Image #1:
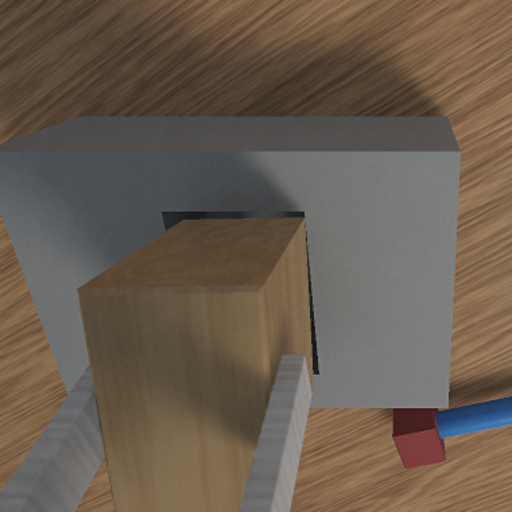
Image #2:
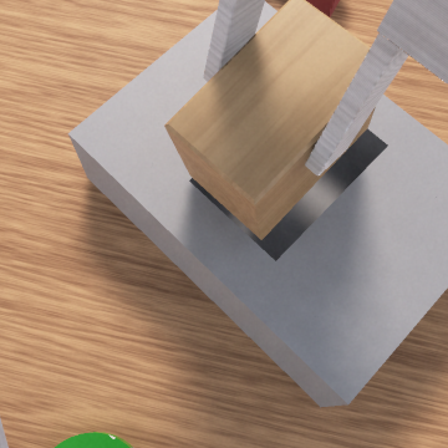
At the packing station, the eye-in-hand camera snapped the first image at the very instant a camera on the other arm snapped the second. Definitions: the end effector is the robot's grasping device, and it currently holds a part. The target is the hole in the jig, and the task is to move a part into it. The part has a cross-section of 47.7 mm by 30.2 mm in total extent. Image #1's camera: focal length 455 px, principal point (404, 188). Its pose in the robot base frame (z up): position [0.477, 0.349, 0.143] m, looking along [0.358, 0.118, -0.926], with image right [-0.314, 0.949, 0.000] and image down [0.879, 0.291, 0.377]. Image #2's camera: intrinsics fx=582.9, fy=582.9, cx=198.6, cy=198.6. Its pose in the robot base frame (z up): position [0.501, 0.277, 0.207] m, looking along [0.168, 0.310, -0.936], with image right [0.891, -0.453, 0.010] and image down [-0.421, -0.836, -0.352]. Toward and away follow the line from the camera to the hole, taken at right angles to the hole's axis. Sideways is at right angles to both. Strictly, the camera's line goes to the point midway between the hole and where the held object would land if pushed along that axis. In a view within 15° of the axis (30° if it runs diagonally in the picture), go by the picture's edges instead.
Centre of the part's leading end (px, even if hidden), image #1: (252, 304)
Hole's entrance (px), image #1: (246, 299)
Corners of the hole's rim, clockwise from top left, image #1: (161, 211), (304, 211), (319, 374), (197, 374)
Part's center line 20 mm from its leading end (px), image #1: (227, 345)
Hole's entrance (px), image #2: (290, 162)
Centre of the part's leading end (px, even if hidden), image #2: (278, 152)
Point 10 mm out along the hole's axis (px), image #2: (295, 149)
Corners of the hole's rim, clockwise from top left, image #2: (189, 180), (302, 75), (388, 145), (275, 261)
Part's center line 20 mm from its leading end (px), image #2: (277, 128)
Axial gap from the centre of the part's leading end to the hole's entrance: 5.7 mm
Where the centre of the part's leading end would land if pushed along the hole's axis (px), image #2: (275, 160)
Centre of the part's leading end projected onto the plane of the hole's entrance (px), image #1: (259, 291)
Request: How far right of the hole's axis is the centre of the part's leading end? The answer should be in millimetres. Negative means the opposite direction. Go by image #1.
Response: 2.0
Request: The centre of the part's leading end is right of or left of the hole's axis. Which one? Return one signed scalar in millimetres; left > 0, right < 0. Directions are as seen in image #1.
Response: -2.0
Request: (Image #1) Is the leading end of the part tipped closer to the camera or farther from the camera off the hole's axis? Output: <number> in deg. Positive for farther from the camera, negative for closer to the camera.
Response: 10
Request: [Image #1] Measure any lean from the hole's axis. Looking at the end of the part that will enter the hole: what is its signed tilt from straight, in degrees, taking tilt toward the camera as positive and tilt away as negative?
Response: -10°
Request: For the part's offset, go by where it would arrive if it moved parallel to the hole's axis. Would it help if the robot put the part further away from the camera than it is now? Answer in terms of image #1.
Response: Yes
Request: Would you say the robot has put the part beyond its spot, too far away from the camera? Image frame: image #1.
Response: No
